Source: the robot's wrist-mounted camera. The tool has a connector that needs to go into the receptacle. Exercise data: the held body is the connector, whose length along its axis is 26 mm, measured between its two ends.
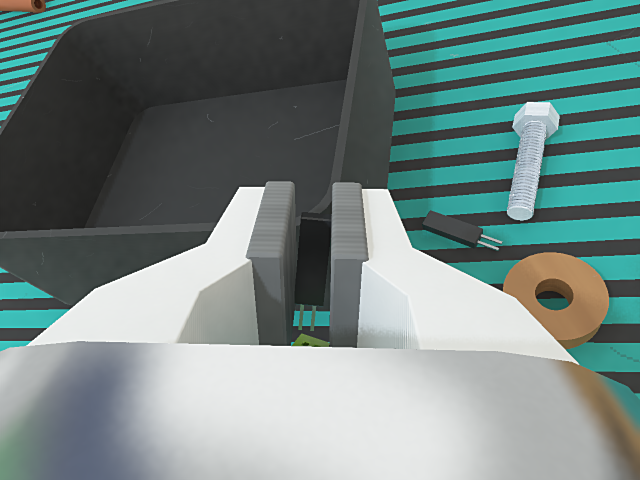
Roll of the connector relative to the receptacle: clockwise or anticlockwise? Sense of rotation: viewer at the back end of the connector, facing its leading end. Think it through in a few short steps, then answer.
Across its leading end, its midline runs from (298, 328) to (313, 330)
Matched to the receptacle, that would run from (299, 326) to (312, 332)
So it's rolled about 27° anticlockwise
Answer: anticlockwise
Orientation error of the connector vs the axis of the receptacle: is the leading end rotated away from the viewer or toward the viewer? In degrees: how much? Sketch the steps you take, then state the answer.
If it were straight, the connector would be seen about 49° from end-on
It's seen about 57° from end-on
Its back end leans 57 - 49 = 8° away from the viewer, so its leading end points toward the viewer
Answer: toward, 8°
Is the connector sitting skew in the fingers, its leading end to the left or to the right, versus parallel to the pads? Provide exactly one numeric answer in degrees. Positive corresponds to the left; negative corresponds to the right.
5
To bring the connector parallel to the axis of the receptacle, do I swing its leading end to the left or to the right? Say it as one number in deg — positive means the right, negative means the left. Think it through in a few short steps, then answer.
Leading end at (306, 329)
20 mm back along its center line: (314, 243)
If it were straight, that would be at (298, 250)
The difference has a component of 16.2 px to the right
At about 5.13 px/mm, that's 16.2 / 5.13 = 3.2 mm
Its back end leans asin(3.2 / 20) = 9° that way, so its leading end points to the left
Answer: 9
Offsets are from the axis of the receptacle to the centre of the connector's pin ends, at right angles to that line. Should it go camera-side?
Yes.
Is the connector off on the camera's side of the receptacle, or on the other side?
the other side
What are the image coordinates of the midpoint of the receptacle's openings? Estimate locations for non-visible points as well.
(310, 345)
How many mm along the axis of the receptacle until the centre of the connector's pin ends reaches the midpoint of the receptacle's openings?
2.1 mm
